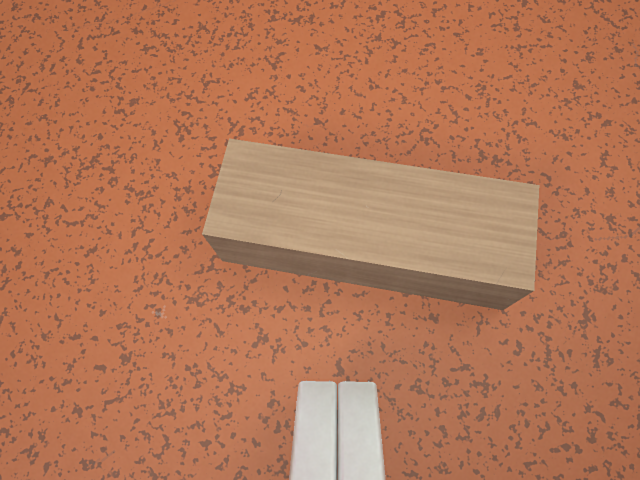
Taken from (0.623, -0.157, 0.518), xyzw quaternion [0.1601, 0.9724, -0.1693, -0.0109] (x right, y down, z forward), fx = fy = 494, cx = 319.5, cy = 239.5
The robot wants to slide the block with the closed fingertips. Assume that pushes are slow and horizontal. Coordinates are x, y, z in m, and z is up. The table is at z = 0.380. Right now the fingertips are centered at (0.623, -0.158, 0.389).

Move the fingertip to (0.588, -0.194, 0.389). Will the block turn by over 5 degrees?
Yes.

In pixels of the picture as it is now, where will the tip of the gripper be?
(413, 238)

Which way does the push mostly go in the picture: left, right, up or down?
up

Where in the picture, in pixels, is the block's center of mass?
(368, 226)
